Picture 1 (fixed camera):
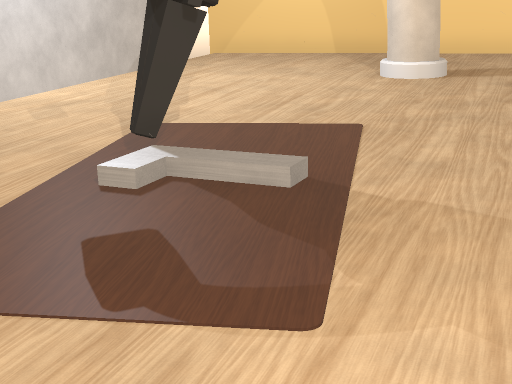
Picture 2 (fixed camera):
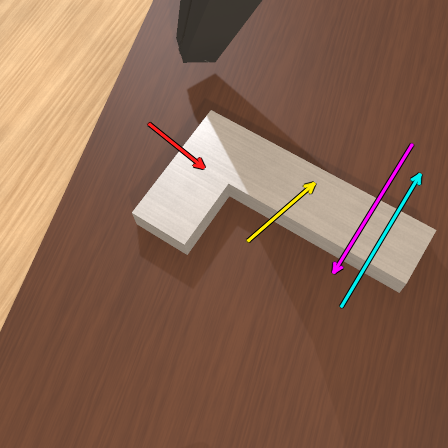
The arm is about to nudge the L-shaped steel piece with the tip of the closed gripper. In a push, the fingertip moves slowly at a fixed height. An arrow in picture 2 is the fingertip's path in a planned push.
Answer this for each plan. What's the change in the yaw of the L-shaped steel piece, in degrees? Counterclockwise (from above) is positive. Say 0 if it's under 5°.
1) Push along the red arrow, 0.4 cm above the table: 0
